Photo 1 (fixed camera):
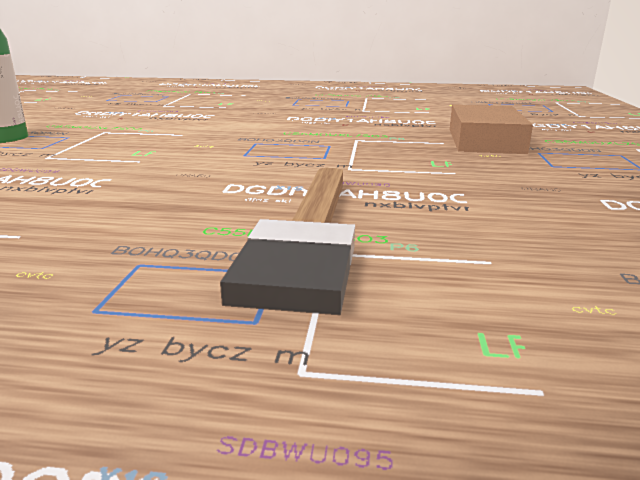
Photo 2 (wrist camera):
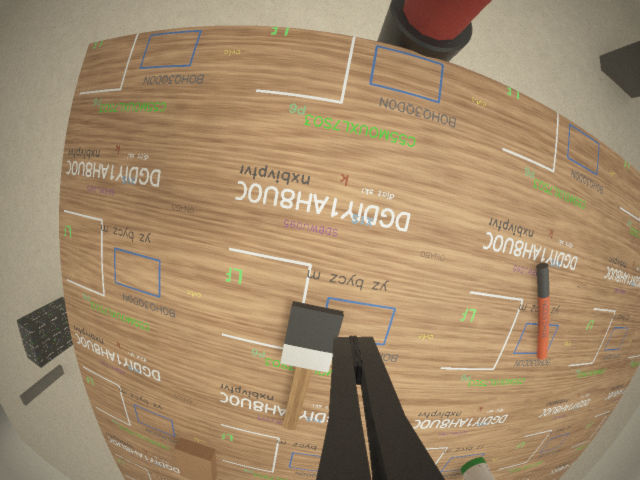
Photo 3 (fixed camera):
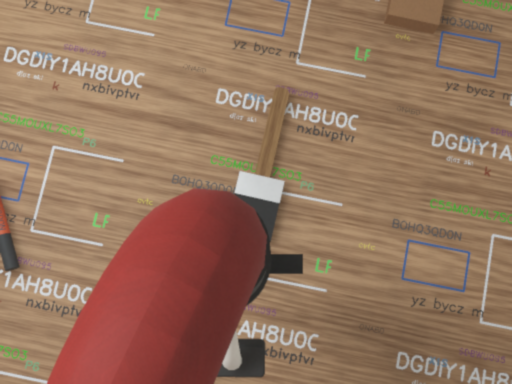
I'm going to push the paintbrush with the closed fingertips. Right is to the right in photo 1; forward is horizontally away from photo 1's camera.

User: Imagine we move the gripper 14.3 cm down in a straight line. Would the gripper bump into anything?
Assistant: No.
